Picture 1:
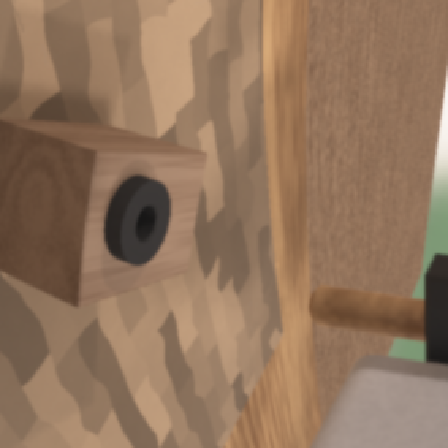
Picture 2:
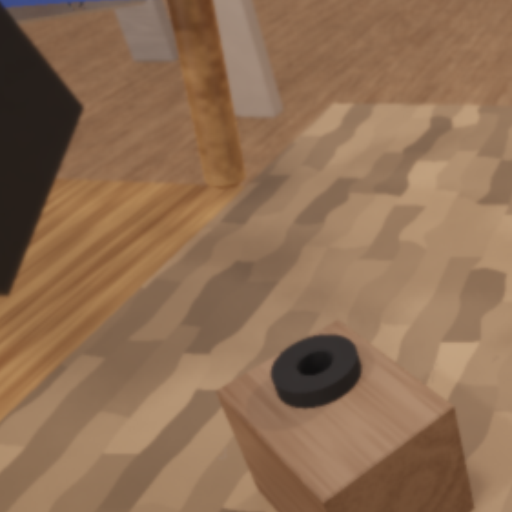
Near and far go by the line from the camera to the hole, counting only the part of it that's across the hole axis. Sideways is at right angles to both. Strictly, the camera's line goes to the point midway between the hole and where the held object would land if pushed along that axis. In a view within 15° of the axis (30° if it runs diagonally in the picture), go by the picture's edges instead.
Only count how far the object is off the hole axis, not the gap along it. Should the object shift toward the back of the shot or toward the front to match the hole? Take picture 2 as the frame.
Toward the front
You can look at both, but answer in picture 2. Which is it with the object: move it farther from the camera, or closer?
Move it closer to the camera, 9.4 mm.
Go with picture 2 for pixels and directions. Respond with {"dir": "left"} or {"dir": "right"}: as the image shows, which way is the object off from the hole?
{"dir": "left"}
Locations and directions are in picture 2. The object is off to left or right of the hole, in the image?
Left
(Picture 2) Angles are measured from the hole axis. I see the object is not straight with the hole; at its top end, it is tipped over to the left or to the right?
It is tipped to the right.
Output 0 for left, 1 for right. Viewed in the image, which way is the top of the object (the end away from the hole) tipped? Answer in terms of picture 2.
1
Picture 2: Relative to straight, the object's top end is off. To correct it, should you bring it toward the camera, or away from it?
toward
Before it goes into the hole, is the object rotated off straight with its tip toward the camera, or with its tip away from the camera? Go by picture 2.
It's rotated with its tip toward the camera.
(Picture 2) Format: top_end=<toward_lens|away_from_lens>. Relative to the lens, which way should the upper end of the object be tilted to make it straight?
top_end=toward_lens
